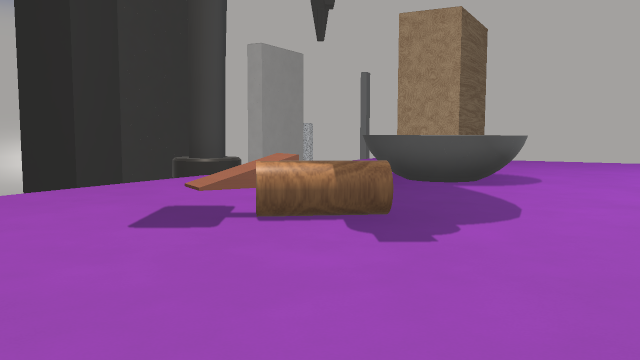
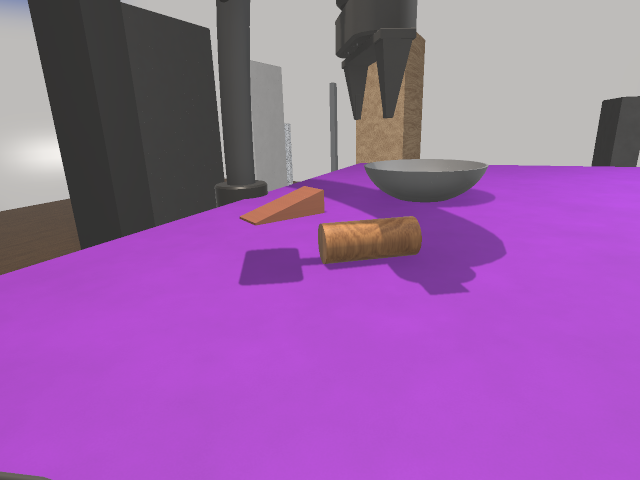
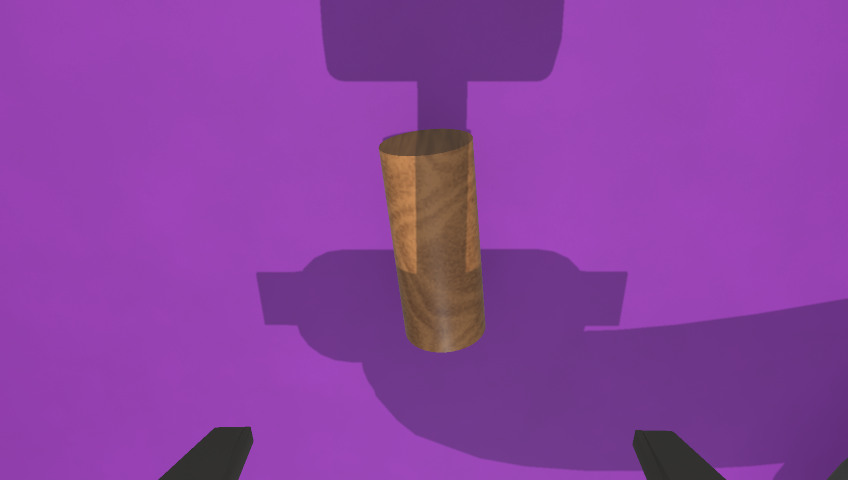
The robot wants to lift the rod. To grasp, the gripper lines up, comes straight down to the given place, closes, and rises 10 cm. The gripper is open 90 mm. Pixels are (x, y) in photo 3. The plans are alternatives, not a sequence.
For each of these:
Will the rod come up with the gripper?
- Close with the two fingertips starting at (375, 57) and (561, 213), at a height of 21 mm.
No.
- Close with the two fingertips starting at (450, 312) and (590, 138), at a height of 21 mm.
No.
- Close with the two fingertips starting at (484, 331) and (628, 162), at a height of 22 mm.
No.
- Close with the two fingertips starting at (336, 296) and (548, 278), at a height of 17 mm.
Yes.
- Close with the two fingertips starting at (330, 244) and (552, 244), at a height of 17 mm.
Yes.
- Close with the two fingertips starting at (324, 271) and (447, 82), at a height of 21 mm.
No.
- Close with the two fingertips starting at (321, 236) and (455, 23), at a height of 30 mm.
No.
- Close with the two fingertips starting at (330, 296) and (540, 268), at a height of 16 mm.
Yes.
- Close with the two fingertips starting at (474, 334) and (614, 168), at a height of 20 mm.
No.
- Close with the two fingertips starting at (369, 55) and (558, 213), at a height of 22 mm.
No.
